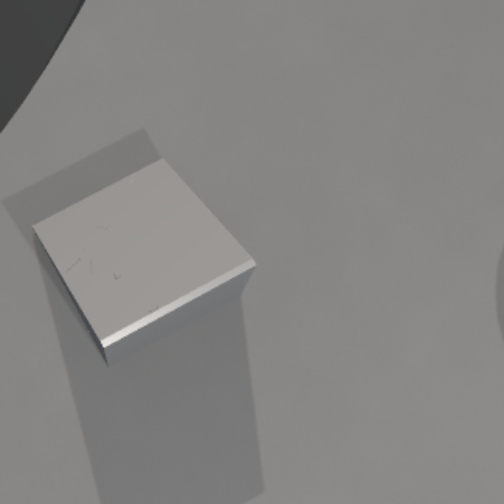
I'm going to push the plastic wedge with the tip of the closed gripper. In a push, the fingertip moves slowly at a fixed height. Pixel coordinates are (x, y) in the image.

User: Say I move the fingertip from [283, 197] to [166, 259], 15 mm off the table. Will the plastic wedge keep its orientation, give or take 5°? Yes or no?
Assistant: Yes

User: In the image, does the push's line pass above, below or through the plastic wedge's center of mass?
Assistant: Through it

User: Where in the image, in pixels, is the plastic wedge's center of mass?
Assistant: [147, 270]
